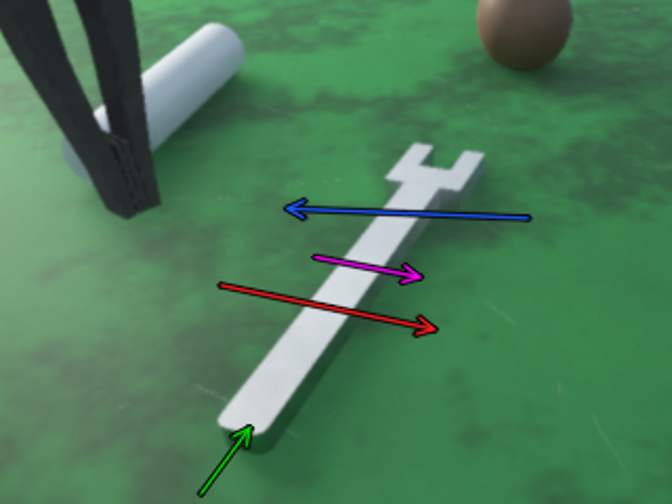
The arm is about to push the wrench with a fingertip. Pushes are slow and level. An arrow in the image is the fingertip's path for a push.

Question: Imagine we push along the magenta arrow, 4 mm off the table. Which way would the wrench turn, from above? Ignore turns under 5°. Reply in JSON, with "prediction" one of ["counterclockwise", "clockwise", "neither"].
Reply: {"prediction": "counterclockwise"}
